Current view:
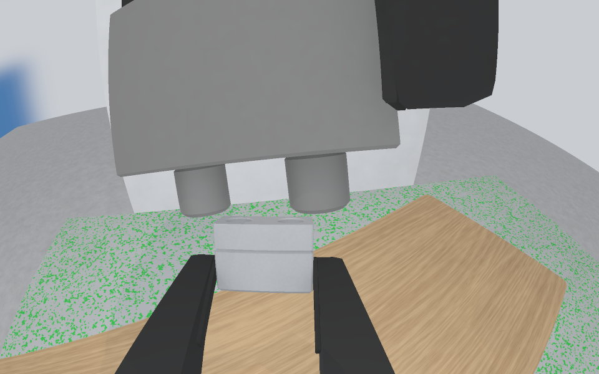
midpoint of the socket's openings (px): (264,220)
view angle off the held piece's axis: 76.8°
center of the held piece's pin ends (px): (258,209)
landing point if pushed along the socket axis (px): (261,286)

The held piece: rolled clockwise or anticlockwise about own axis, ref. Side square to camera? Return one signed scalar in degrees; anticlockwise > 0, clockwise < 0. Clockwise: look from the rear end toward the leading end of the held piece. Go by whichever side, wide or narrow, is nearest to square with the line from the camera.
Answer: -23.7
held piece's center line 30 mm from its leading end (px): (237,7)

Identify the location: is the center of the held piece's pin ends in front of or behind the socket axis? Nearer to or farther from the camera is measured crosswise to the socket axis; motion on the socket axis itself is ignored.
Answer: in front

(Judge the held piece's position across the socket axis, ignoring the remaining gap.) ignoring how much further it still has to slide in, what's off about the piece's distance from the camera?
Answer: it's too close

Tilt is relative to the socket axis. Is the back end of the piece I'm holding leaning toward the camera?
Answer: Yes.

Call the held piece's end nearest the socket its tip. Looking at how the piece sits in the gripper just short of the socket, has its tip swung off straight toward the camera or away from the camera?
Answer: Its tip has swung 4.9° away from the camera.

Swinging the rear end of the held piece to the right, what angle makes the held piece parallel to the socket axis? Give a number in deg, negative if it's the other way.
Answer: 6.9

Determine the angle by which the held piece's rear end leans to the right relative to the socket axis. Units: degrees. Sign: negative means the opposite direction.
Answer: -6.9

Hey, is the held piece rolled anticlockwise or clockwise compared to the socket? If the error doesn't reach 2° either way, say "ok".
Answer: clockwise
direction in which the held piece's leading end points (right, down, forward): [0.11, 0.98, 0.16]

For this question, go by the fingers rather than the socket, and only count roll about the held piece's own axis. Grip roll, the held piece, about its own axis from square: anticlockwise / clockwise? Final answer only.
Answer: anticlockwise
